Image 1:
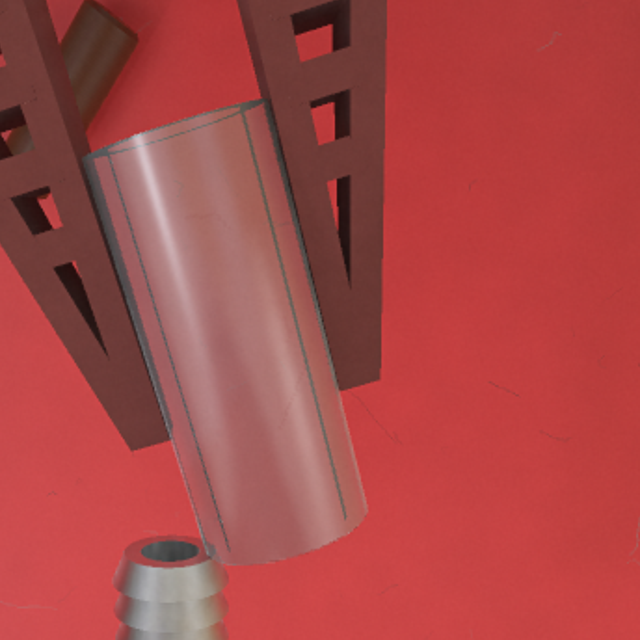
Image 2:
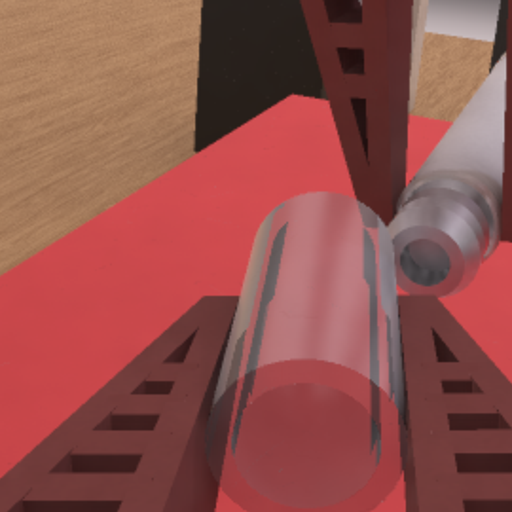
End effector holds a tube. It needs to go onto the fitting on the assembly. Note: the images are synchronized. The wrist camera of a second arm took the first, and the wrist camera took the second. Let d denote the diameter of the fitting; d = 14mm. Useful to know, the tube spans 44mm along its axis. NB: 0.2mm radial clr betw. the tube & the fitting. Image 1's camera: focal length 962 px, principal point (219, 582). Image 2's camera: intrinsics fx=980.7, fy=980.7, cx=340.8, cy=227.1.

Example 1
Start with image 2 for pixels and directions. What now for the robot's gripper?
Tilt the tube's tail end 16 degrees left, pivoting on its leading end. Shift the tube 13.7 mm right. Then slide it straight on.
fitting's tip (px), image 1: (170, 550)
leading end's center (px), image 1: (286, 529)
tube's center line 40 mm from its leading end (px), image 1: (186, 174)
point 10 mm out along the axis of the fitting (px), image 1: (168, 469)
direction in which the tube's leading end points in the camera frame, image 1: [0.28, 0.89, 0.36]
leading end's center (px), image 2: (323, 257)
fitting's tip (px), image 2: (424, 262)
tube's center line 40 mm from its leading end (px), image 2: (308, 422)
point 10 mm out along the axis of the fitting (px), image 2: (407, 293)
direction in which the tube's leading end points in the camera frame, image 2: [0.02, -0.39, 0.92]
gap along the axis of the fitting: 2.8 mm
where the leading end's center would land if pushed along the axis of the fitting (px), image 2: (329, 249)
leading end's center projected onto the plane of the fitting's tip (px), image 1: (285, 552)
